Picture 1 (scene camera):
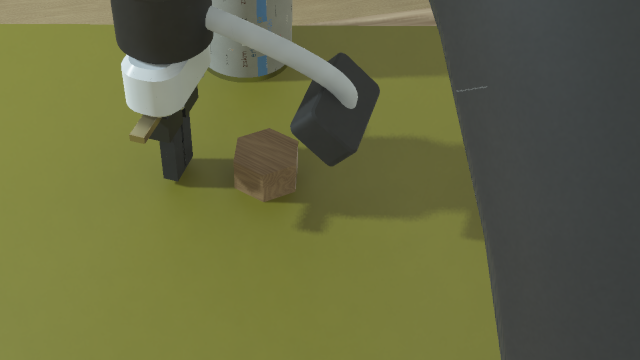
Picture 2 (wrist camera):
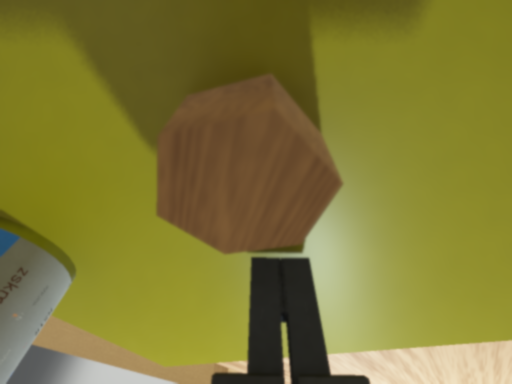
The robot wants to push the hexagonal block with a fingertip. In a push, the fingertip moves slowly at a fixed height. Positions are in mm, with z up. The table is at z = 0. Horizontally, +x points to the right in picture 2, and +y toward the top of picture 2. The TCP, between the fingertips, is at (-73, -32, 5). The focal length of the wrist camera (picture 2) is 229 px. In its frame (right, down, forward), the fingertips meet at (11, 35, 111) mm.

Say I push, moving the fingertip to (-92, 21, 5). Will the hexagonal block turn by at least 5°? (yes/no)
yes
